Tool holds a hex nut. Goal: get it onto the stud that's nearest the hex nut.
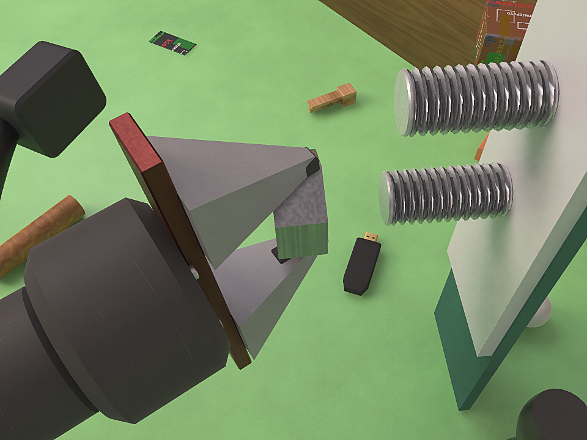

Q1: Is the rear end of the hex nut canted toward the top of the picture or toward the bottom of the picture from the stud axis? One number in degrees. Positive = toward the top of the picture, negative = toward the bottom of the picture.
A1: -2
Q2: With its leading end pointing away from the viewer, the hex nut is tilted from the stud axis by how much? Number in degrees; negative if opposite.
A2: -1
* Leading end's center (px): (321, 200)
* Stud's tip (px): (383, 198)
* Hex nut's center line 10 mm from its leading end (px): (293, 203)
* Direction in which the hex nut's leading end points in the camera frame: [0.99, -0.11, 0.03]
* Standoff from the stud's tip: 2.15 cm
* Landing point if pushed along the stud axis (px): (383, 196)
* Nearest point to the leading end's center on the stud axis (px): (322, 202)
